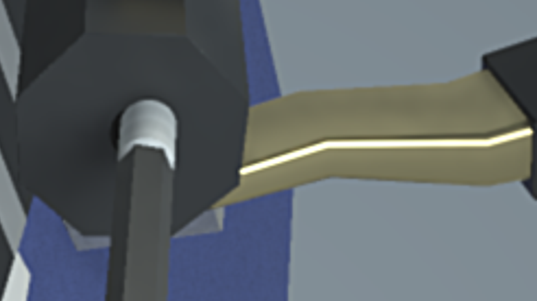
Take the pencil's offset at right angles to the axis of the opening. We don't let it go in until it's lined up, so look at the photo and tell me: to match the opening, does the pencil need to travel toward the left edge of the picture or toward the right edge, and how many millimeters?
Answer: Toward the left edge, 1.4 mm
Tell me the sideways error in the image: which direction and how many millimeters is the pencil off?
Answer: Right, 1.4 mm
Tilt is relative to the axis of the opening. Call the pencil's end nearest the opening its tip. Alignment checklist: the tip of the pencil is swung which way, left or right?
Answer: right
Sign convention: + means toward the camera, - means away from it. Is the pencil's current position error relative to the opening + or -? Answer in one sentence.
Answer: The error is +.
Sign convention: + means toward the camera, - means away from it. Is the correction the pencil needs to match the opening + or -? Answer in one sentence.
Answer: The correction is -.
